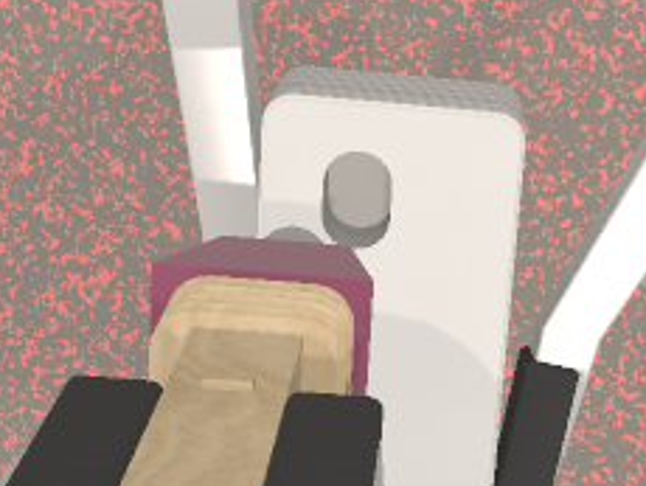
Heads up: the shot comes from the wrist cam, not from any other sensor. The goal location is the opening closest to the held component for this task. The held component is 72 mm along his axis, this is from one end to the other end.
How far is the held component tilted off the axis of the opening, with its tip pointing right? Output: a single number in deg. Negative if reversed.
-0.1
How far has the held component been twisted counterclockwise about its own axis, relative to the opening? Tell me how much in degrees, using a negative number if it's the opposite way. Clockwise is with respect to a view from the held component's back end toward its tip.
0.0
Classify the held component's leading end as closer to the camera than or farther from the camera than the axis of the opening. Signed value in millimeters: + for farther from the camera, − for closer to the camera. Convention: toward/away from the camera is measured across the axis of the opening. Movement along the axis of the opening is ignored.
4
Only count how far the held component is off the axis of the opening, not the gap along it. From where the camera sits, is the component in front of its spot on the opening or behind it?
behind
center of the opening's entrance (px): (356, 200)
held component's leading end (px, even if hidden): (292, 276)
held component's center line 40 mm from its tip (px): (243, 429)
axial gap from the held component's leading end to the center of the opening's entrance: 21 mm
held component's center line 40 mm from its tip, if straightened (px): (243, 429)
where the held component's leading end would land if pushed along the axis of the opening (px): (311, 220)
